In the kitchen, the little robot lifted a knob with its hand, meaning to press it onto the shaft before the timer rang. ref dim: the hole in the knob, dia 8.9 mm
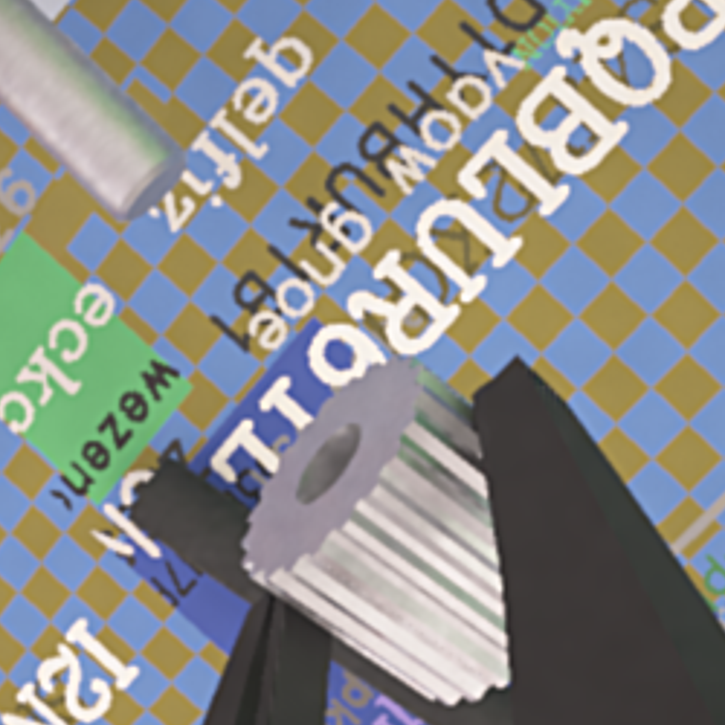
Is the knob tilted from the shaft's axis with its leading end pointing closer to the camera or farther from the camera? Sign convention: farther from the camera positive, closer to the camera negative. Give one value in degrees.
-20

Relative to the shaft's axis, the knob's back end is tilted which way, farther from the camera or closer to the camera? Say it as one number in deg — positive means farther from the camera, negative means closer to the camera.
20

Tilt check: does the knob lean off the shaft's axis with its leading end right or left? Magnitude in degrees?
left, 8°

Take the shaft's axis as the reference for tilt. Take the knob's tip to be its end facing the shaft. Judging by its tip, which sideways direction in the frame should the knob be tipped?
Right

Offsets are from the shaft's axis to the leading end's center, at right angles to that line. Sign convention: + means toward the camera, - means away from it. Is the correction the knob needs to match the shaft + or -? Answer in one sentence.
The correction is +.

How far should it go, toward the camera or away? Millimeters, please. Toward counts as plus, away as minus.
+3.6 mm
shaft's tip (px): (156, 191)
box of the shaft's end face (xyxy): [126, 161, 186, 221]
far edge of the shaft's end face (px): (162, 199)
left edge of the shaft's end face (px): (126, 220)
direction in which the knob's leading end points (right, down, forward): [-0.73, -0.54, -0.41]
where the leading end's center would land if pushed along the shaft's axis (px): (115, 245)
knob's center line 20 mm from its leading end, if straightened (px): (484, 622)
